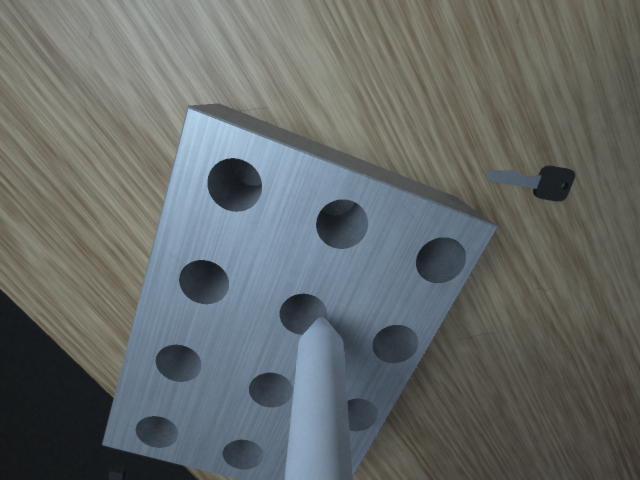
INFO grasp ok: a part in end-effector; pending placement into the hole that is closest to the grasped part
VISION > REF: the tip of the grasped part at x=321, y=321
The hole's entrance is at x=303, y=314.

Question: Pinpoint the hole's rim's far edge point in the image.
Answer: x=303, y=334
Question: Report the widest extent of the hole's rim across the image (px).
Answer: 48 px
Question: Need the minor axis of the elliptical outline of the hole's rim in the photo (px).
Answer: 41 px
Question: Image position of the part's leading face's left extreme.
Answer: x=316, y=321
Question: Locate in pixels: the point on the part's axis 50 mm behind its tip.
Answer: x=319, y=406
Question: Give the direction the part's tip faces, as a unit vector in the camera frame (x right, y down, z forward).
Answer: [0.02, -0.39, 0.92]
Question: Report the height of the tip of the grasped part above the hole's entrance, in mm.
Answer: 1 mm
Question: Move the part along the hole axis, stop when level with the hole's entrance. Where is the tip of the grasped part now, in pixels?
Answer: x=321, y=319
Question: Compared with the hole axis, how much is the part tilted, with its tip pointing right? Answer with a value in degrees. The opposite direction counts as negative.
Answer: +1.9
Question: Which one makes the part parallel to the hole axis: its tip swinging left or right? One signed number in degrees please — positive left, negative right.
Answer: +1.9
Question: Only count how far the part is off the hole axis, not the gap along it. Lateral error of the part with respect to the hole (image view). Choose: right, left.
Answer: Right
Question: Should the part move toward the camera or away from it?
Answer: toward
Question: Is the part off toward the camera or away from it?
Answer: away
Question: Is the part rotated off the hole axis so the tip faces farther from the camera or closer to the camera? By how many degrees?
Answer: closer, 2.8°
